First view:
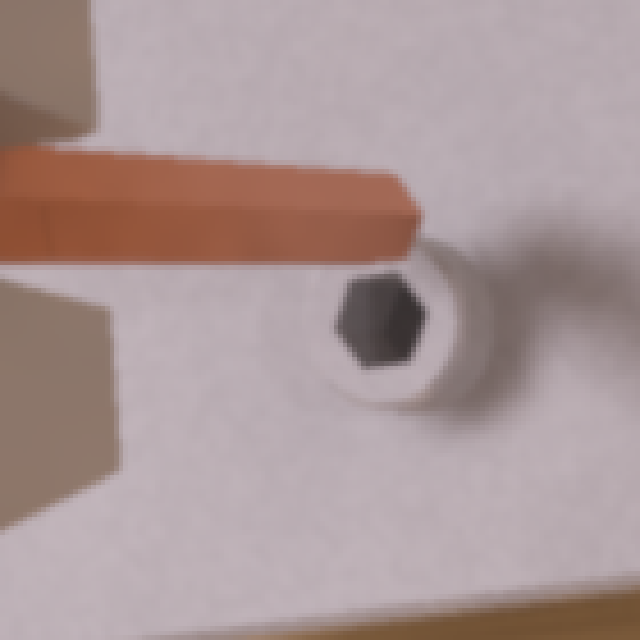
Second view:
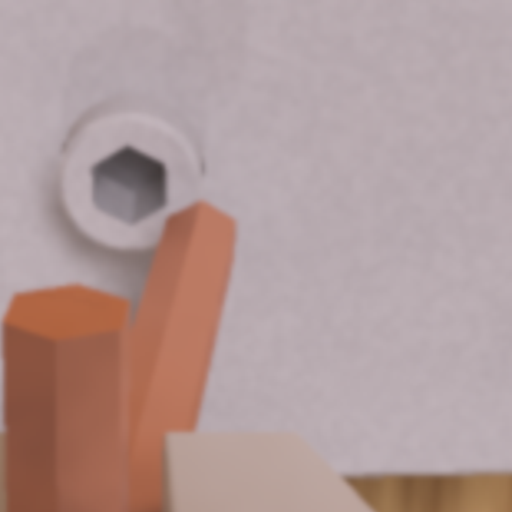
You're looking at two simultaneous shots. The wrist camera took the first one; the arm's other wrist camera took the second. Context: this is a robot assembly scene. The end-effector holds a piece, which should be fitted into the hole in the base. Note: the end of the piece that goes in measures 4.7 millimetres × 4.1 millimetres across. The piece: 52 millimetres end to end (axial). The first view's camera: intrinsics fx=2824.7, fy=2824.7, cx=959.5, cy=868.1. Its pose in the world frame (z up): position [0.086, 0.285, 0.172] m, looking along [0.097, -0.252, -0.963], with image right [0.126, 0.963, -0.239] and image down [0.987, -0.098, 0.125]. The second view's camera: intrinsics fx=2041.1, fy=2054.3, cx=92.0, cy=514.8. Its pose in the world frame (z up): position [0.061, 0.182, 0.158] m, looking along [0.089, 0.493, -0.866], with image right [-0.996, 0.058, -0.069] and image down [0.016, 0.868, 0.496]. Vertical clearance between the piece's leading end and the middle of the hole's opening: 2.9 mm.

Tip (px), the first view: [381, 219]
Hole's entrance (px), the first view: [380, 320]
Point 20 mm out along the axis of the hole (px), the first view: [174, 291]
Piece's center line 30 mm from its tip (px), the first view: [43, 206]
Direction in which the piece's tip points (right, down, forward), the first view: [0.23, -0.20, 0.95]
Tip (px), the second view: [201, 235]
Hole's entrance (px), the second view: [129, 186]
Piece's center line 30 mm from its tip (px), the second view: [135, 481]
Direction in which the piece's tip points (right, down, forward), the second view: [0.15, -0.50, 0.86]
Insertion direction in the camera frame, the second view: [0.07, -0.50, 0.87]
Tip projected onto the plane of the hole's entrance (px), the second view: [202, 216]
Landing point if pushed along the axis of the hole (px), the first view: [407, 225]

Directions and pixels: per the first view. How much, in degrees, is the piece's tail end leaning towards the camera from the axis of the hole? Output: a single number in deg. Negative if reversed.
1

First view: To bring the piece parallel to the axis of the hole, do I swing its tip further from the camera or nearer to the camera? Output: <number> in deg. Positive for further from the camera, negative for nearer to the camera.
-1

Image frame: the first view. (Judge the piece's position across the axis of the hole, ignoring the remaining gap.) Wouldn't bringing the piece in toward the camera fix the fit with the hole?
No

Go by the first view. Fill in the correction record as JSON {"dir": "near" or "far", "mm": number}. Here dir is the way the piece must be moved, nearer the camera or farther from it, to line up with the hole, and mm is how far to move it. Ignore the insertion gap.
{"dir": "far", "mm": 0.7}

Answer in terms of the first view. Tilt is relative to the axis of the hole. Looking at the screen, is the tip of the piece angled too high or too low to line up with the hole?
Too high

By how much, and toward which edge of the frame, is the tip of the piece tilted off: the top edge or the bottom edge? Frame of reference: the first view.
4° toward the top edge

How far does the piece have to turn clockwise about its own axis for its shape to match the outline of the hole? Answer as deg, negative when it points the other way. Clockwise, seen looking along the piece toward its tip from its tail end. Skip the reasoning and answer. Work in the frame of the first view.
-3

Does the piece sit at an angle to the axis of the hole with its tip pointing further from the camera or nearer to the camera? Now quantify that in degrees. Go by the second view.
Nearer, 1°
